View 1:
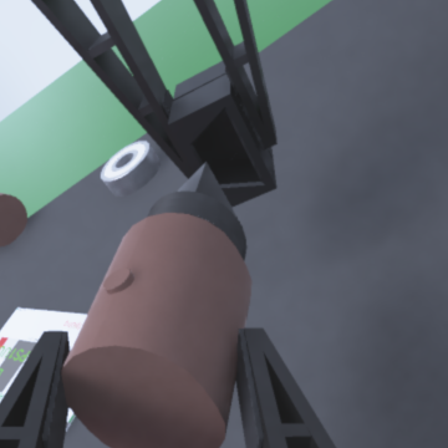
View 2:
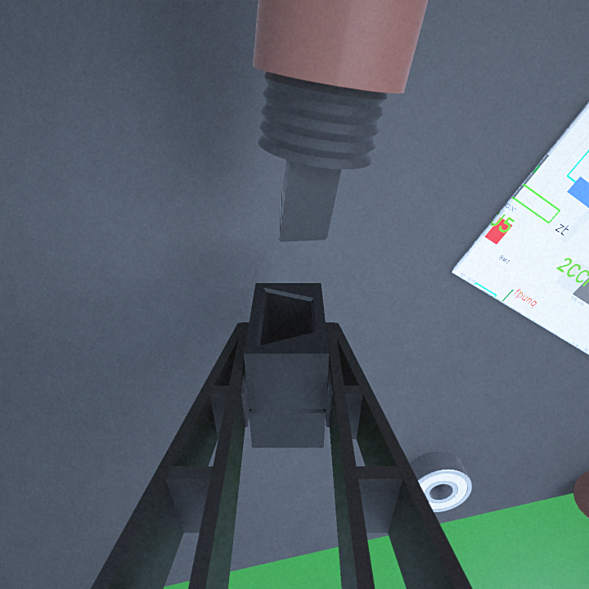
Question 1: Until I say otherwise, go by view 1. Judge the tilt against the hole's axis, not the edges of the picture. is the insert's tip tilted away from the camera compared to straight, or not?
no
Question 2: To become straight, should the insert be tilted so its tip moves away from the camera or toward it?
It should be tilted so its tip moves away from the camera.
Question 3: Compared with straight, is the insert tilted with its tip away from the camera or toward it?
It's tilted with its tip toward the camera.
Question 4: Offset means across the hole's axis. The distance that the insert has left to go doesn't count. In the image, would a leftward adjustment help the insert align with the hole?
No
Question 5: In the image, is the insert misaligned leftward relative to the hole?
Yes
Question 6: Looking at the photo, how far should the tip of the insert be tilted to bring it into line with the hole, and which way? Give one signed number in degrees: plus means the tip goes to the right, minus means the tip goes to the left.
-8°
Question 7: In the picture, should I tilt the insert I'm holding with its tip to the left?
Yes
